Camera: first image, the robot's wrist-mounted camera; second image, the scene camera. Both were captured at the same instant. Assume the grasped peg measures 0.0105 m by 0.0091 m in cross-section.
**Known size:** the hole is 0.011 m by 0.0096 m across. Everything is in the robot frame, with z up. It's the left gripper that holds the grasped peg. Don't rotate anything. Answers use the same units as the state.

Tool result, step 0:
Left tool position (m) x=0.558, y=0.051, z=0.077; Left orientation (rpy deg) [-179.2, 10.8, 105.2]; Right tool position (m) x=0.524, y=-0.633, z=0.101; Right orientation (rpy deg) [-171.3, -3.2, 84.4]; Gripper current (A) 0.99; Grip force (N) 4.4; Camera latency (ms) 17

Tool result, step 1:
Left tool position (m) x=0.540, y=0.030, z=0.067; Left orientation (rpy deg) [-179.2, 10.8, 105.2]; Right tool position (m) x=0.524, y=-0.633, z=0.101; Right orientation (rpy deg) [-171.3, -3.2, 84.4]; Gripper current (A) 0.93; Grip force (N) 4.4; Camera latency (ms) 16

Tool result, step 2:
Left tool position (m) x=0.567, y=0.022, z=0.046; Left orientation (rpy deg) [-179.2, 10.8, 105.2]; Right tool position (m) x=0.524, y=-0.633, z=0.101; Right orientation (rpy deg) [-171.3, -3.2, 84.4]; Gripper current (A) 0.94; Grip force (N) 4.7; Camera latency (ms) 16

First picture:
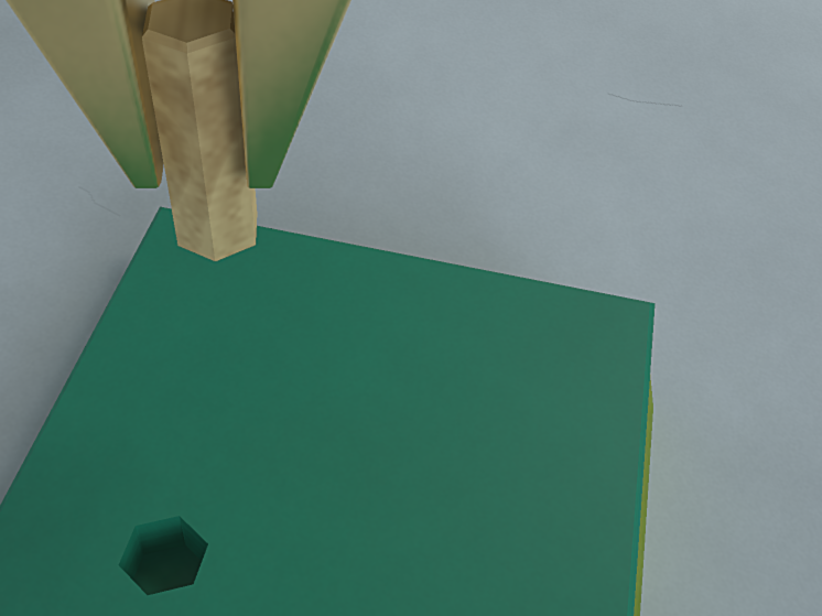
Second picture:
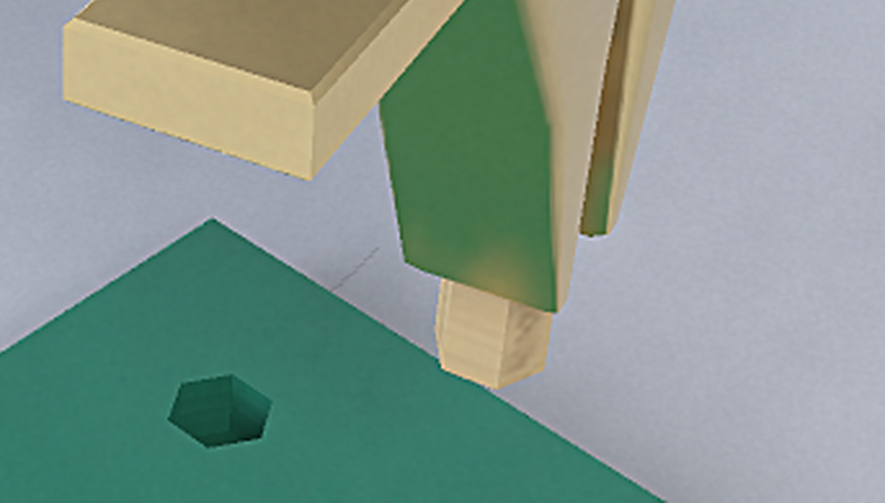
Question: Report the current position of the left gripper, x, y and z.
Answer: x=0.567, y=0.022, z=0.046
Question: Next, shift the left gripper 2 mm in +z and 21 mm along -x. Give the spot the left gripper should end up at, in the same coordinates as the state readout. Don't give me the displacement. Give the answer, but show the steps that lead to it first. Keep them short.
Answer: Now at x=0.567, y=0.022, z=0.046
Move by x=-0.021, y=0.000, z=0.002
x: 0.567 - 0.021 = 0.546
y: 0.022 + 0.000 = 0.022
z: 0.046 + 0.002 = 0.048
Final answer: x=0.546, y=0.022, z=0.048
